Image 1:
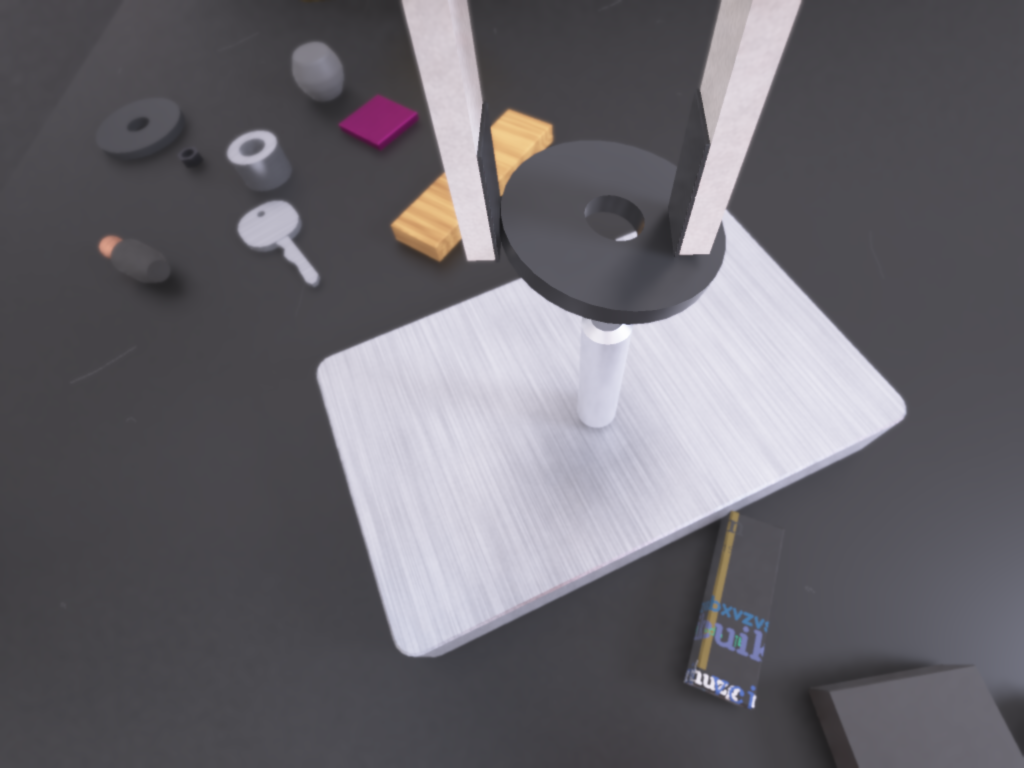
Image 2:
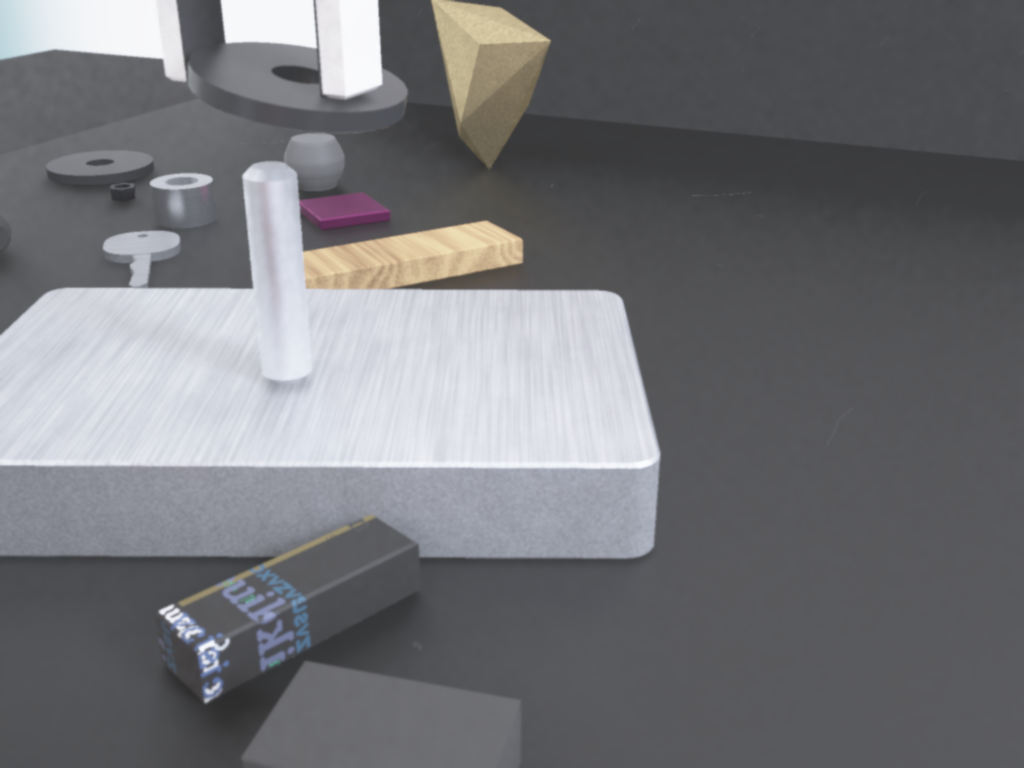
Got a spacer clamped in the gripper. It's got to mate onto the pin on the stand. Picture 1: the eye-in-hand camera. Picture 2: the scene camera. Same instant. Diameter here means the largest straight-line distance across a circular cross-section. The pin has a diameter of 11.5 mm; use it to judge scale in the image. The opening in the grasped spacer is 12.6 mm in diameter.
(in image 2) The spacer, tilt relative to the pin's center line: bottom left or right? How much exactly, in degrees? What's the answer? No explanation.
left, 9°

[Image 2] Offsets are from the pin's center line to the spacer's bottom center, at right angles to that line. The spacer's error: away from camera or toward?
Away from the camera.

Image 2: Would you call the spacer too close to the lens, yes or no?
No

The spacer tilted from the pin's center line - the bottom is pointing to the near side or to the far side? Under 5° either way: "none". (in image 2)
far side

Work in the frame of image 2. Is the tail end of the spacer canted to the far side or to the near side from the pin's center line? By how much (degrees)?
near side, 7°
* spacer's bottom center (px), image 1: (608, 233)
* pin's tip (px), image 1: (607, 317)
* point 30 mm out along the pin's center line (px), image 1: (620, 215)
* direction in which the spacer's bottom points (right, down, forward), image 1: [-0.11, 0.46, 0.88]
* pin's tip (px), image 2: (268, 165)
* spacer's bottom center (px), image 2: (298, 95)
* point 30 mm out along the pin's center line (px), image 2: (256, 20)
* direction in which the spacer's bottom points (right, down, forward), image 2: [-0.19, 0.85, 0.49]
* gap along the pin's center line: 12.8 mm
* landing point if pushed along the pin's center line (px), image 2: (302, 153)
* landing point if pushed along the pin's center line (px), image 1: (604, 273)

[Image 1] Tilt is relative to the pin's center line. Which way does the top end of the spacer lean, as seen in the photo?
Right

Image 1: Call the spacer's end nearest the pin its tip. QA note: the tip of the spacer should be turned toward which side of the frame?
Right
